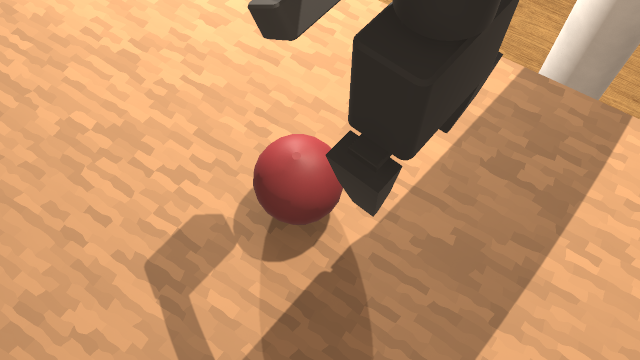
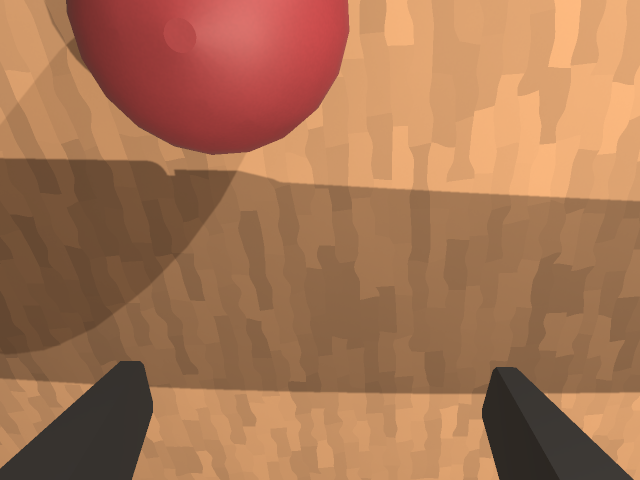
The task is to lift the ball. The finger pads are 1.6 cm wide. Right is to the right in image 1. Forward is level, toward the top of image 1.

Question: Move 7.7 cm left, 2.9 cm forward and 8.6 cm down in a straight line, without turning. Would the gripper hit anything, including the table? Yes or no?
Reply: Yes
